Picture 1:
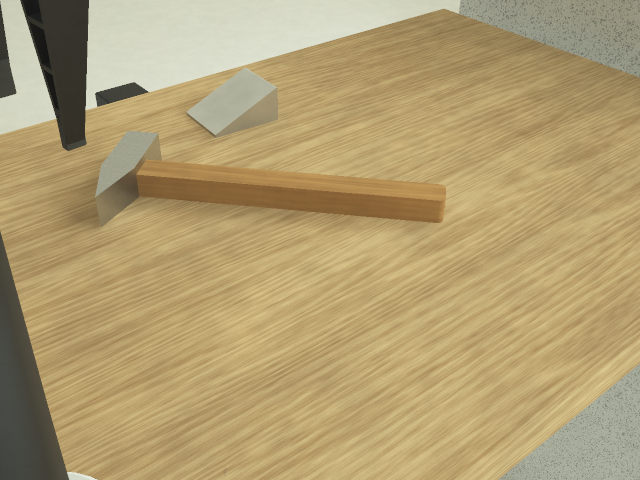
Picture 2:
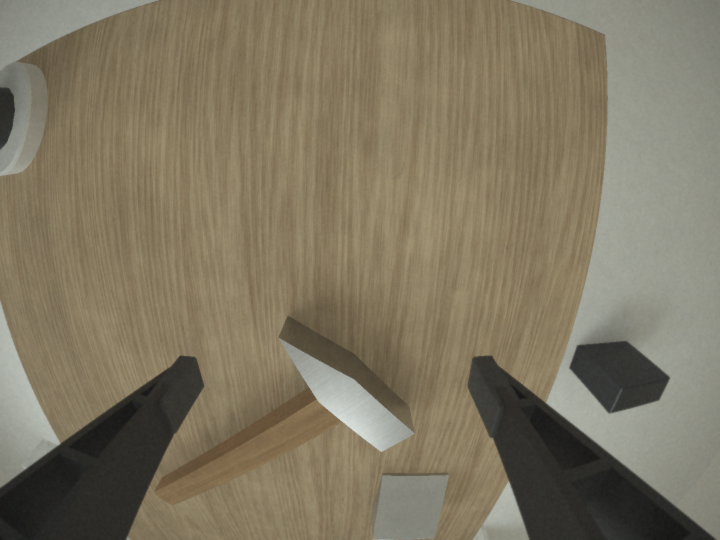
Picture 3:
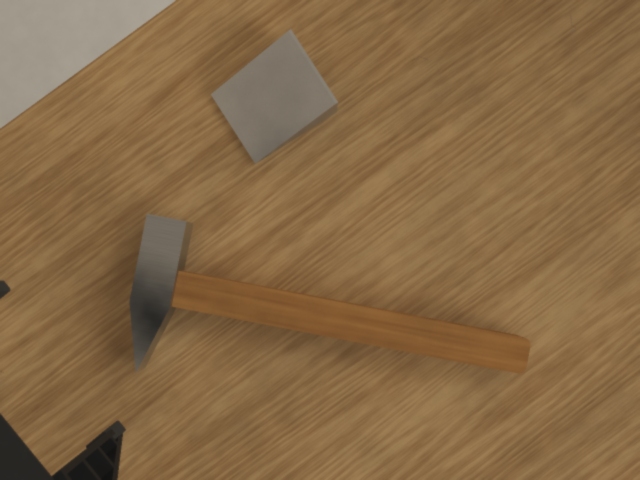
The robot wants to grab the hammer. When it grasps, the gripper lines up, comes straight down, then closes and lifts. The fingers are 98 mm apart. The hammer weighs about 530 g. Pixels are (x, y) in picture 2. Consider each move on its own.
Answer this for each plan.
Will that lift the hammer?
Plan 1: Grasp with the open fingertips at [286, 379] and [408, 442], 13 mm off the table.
Yes
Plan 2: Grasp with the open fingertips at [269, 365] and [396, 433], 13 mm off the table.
Yes
